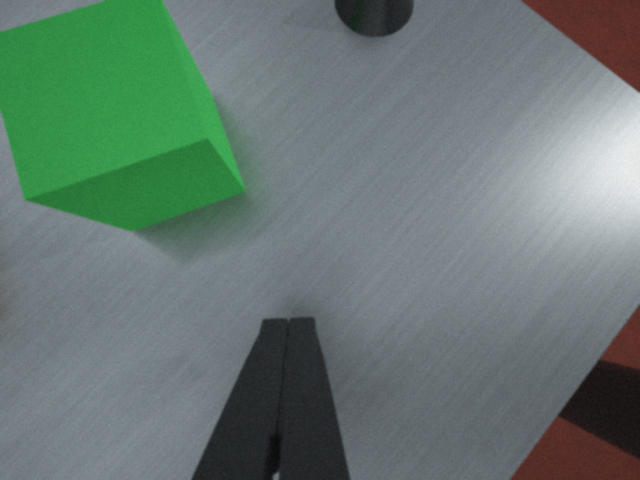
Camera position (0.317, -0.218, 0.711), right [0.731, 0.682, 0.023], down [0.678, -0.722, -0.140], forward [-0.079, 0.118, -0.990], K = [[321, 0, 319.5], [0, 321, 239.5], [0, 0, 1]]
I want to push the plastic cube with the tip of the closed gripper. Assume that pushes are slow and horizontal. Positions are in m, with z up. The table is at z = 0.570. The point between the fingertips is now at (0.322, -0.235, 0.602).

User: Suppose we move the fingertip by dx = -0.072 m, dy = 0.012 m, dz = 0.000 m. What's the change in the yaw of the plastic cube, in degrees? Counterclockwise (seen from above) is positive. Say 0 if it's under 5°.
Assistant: 0

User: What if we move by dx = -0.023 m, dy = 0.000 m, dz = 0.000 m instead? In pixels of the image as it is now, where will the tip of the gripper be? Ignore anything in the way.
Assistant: (240, 285)

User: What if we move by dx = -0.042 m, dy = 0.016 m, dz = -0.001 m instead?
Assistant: (233, 212)
